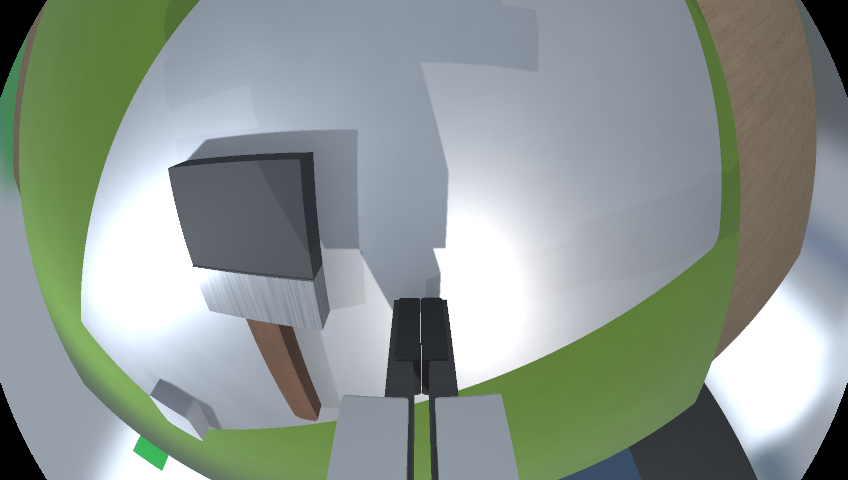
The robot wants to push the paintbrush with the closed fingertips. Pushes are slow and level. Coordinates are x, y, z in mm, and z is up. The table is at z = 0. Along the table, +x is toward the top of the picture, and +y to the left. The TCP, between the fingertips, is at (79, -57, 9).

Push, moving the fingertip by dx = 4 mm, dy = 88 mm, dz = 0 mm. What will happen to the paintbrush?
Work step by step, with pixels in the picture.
The push goes from (420, 318) to (233, 301).
In the picture, it goes mostly left.
The center of mass is at (262, 301). Projected to the push's height, it's at (259, 304).
The push's line passes through the center of mass.
Pushing left, through the center of mass, slides it with almost no turn.
Answer: It slides along with almost no turn.
